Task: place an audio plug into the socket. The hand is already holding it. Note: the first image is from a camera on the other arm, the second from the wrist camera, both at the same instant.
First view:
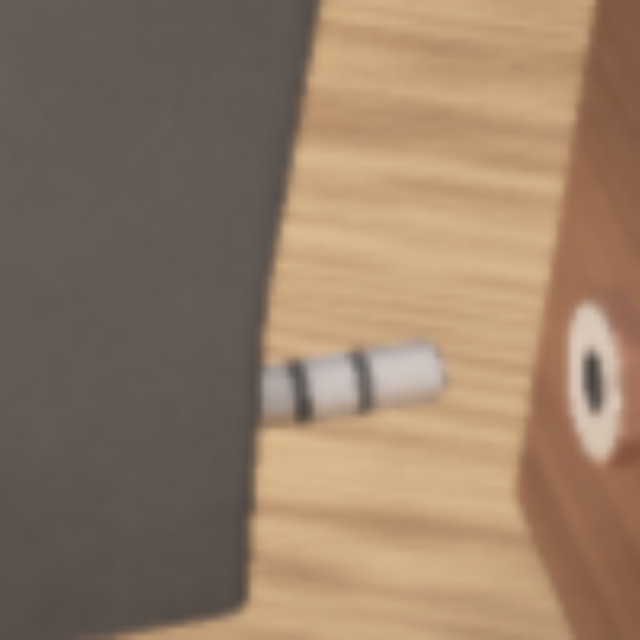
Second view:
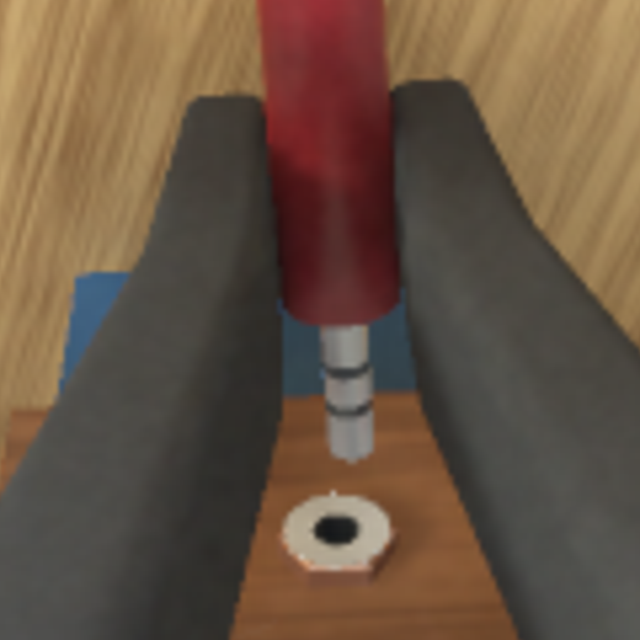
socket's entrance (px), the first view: (593, 381)
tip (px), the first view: (439, 369)
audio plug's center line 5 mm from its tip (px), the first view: (351, 383)
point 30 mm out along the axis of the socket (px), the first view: (52, 427)
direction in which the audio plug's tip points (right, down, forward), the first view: [0.95, -0.15, 0.26]
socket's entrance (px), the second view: (337, 530)
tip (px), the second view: (352, 451)
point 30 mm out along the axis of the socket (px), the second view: (332, 210)
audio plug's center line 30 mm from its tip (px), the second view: (327, 101)
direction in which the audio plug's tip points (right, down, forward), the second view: [0.05, 0.91, 0.41]
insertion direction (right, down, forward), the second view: [0.00, 0.89, 0.46]
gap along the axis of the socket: 9 mm
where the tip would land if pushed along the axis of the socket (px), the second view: (353, 535)
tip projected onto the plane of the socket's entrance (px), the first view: (589, 356)
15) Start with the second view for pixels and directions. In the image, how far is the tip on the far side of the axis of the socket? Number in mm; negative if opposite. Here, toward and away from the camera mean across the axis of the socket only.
-1
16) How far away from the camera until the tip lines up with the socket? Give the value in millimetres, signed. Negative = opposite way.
1
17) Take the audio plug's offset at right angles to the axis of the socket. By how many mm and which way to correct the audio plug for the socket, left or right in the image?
1 mm left
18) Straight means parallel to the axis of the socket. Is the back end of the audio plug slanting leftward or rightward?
It slants leftward.
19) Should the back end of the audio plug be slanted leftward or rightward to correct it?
It should be slanted rightward.
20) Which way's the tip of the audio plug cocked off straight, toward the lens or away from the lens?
Toward
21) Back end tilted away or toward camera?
away
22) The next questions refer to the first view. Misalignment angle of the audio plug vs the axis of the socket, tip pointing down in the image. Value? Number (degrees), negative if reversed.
-4
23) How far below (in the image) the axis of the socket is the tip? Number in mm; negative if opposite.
-1
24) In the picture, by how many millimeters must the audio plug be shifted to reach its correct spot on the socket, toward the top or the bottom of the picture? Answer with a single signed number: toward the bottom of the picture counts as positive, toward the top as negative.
+1 mm
